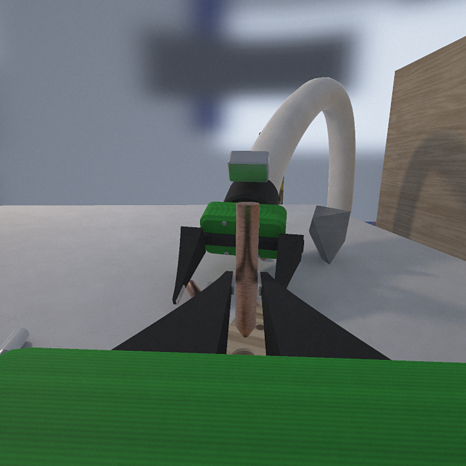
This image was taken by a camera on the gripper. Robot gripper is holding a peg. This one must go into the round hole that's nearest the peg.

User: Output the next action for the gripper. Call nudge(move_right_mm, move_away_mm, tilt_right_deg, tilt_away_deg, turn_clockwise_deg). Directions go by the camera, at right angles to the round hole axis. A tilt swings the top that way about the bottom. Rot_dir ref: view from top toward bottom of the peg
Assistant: nudge(0.0, -0.2, 0, 0, 0)

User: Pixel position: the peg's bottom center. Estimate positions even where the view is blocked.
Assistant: x=245, y=335

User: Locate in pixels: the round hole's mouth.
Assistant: x=244, y=356

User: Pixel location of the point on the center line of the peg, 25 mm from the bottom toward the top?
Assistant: x=246, y=290

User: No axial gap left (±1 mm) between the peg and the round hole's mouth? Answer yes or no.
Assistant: no

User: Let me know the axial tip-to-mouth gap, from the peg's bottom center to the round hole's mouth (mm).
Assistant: 11.8

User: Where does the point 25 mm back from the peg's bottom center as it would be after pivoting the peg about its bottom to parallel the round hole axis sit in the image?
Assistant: x=246, y=290

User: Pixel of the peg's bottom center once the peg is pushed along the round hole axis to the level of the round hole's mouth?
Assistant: x=244, y=356

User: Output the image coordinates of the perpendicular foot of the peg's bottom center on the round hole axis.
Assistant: x=245, y=336
